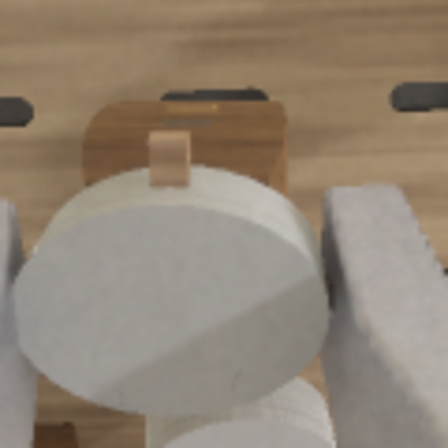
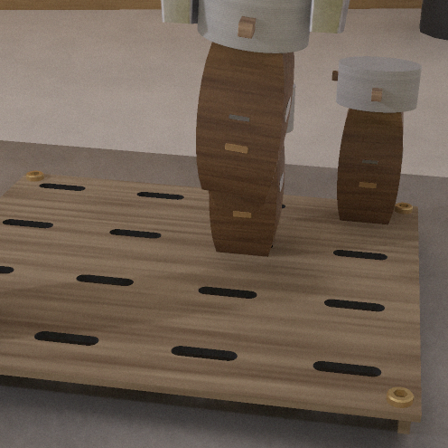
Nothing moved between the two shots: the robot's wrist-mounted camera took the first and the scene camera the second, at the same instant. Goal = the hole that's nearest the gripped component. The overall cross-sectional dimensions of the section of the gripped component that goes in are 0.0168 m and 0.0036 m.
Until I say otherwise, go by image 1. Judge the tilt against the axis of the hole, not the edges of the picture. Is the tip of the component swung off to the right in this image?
Yes.
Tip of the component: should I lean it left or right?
Left.
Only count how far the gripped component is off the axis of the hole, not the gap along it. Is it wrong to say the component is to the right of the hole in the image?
Yes
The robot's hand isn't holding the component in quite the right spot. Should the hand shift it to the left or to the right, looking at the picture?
It should shift it to the right.
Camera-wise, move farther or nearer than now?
Farther
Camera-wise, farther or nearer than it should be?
Nearer
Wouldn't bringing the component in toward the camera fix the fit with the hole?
No
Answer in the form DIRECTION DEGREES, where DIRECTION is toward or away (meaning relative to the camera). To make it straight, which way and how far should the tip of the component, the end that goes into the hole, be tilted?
toward 8.9
